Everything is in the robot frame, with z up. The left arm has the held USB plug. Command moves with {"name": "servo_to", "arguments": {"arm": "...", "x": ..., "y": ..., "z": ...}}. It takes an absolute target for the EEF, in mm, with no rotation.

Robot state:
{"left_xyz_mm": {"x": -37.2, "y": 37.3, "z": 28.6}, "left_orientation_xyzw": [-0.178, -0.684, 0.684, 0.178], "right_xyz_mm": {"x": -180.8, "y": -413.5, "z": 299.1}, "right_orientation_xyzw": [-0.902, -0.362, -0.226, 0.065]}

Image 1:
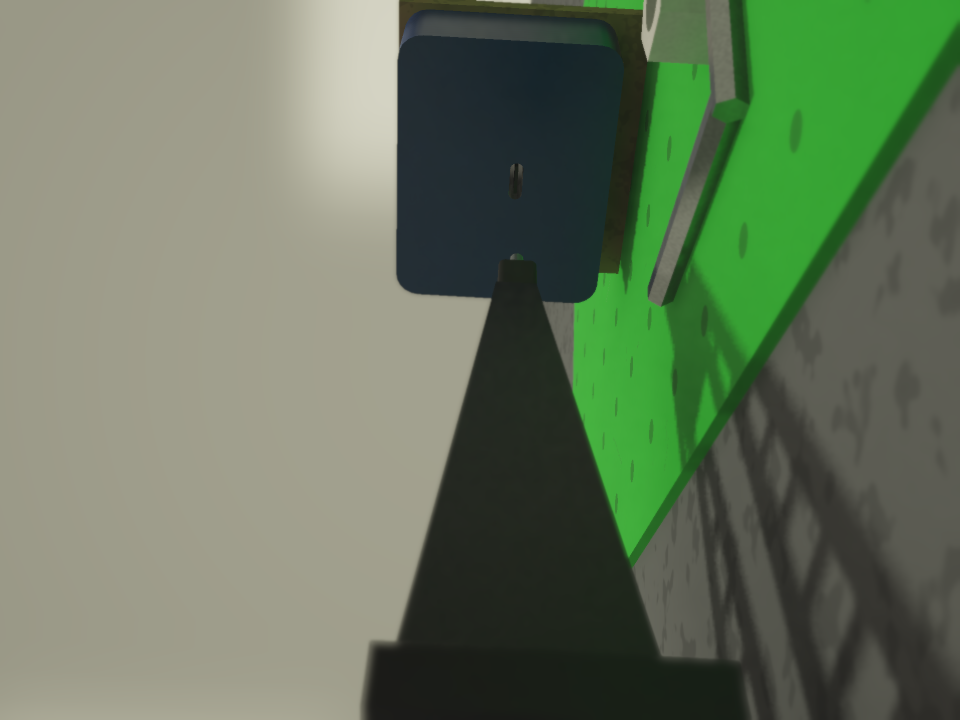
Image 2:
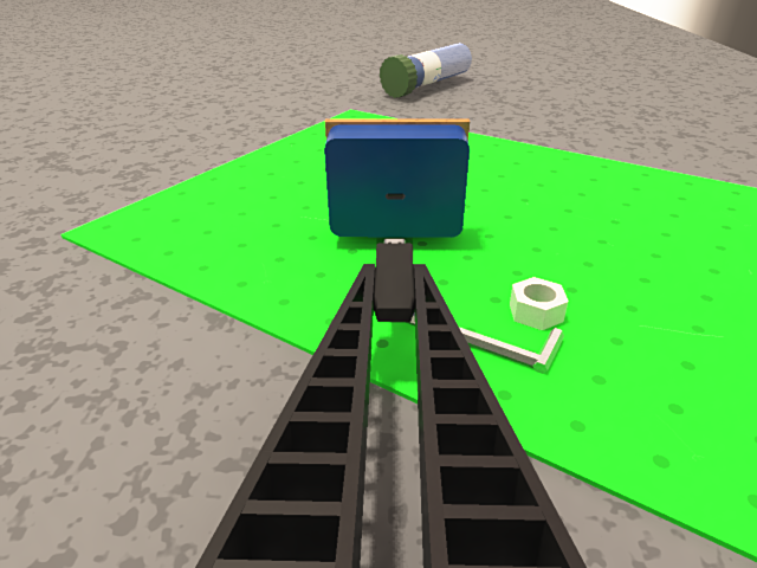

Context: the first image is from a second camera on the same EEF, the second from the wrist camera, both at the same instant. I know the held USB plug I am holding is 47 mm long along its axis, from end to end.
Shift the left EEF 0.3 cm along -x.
{"name": "servo_to", "arguments": {"arm": "left", "x": -40.2, "y": 37.3, "z": 28.6}}
